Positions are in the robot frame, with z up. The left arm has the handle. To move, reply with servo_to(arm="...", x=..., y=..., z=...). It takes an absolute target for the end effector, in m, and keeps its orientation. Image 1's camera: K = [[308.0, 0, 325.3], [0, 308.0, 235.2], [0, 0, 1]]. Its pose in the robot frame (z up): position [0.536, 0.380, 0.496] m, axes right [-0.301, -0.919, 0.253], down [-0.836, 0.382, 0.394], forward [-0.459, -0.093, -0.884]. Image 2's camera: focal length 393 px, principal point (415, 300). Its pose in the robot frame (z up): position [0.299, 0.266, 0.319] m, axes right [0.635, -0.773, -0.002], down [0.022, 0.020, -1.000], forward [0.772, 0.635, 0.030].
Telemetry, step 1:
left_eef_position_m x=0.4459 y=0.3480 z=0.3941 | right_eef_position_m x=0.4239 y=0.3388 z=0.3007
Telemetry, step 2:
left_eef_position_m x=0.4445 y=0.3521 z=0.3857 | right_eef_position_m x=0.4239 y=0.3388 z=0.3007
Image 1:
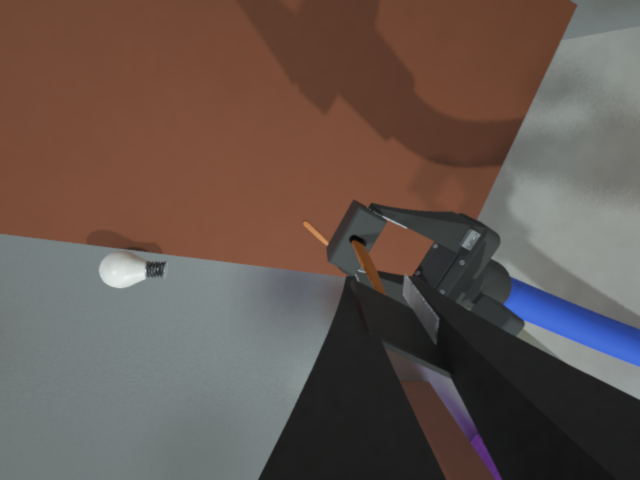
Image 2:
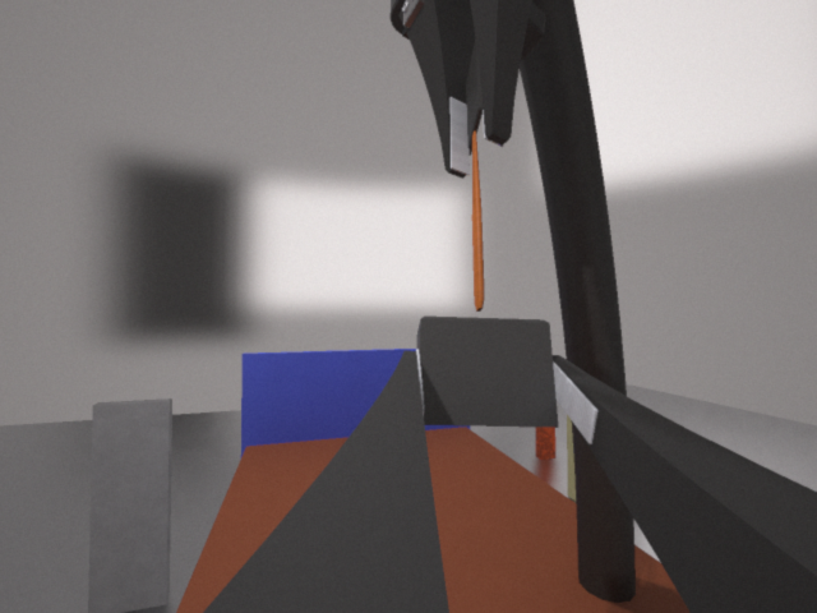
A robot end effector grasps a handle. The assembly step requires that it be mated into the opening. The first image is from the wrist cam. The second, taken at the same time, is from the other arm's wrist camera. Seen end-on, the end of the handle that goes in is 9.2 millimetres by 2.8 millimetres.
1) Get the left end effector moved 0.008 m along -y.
servo_to(arm="left", x=0.4445, y=0.3441, z=0.3857)
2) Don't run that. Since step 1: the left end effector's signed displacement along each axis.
x=-0.0014 y=0.0041 z=-0.0084
